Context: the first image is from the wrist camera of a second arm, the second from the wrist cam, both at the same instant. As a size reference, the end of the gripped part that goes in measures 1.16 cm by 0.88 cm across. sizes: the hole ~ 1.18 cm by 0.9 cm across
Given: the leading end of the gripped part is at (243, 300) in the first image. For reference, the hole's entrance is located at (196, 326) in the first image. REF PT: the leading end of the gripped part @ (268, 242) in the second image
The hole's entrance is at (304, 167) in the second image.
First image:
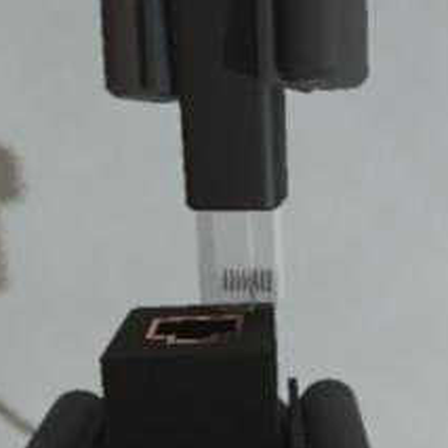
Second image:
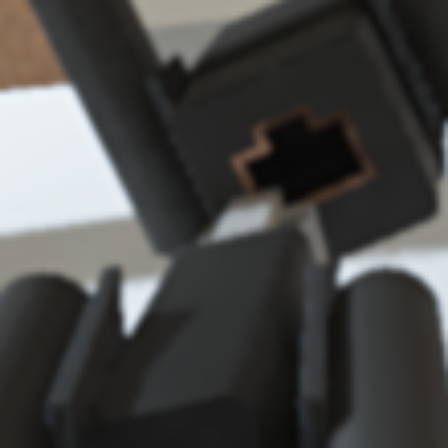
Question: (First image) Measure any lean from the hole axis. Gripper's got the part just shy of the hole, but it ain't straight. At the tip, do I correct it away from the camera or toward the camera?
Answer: Toward

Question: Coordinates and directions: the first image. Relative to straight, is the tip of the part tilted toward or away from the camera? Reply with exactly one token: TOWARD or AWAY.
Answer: AWAY

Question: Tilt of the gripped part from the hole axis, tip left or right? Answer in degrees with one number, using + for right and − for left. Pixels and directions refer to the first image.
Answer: 0

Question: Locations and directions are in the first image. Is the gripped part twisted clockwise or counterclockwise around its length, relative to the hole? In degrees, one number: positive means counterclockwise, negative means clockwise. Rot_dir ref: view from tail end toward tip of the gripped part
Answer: -11

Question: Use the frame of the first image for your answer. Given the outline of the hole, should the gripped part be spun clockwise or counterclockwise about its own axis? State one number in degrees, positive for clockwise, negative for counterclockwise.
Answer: -11

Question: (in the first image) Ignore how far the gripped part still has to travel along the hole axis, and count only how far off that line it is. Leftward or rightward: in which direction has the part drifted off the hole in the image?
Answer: Rightward

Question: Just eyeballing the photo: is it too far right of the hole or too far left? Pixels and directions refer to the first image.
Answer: It's too far right.

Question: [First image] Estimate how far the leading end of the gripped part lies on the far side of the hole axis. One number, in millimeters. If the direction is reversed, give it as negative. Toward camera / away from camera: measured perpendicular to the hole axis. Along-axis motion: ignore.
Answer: +4.9

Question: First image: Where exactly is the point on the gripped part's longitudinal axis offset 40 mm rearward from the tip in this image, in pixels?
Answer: (230, 27)

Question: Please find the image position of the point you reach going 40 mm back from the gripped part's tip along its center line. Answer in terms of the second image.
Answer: (207, 401)

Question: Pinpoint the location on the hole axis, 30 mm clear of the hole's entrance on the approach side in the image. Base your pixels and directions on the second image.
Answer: (278, 266)

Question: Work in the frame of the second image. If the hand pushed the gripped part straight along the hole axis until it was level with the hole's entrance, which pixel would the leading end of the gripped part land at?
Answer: (270, 236)

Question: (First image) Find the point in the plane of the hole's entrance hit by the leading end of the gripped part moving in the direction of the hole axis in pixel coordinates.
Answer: (243, 313)

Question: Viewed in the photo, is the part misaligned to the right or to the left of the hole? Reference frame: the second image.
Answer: Left

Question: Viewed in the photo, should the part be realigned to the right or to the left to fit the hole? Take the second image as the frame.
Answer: Right
